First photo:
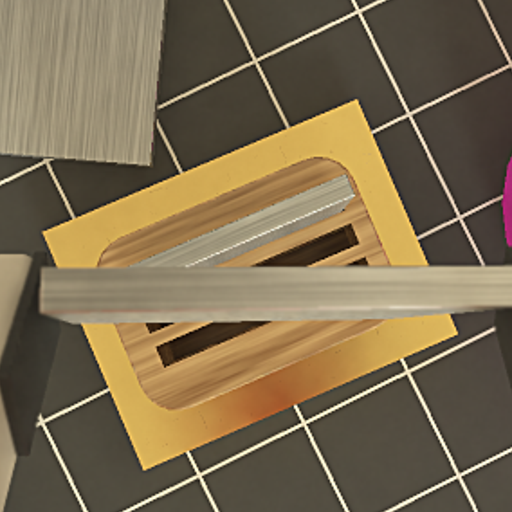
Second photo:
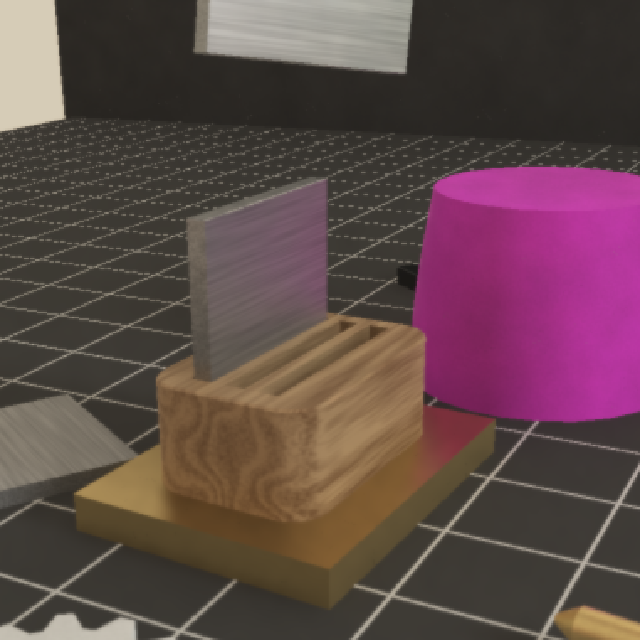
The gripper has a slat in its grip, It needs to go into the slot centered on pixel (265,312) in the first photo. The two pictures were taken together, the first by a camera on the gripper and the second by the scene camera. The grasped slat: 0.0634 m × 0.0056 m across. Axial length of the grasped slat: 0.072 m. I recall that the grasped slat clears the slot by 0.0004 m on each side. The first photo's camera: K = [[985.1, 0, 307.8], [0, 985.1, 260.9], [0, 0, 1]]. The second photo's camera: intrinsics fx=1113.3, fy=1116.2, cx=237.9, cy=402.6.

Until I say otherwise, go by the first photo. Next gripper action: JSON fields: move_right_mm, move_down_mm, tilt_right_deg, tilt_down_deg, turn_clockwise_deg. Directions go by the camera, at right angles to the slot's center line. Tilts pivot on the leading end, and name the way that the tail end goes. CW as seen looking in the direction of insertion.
{"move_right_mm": 5.0, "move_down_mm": 2.9, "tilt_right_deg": -9, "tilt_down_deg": 3, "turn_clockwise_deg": -22}
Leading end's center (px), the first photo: (234, 307)
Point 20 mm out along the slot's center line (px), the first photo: (264, 313)
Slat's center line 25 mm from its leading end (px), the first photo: (249, 302)
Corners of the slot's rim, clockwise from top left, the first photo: (155, 346), (365, 256), (374, 277), (164, 367)
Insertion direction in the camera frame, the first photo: [-0.03, 0.03, 1.00]
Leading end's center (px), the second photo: (305, 64)
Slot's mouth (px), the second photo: (327, 357)
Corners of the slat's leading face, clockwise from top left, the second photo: (194, 53), (206, 53), (405, 74), (391, 74)
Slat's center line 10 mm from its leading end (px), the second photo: (308, 23)
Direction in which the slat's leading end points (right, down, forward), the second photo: [-0.07, 0.97, 0.25]
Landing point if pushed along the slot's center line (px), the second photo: (307, 358)
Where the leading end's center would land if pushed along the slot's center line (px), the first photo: (247, 301)
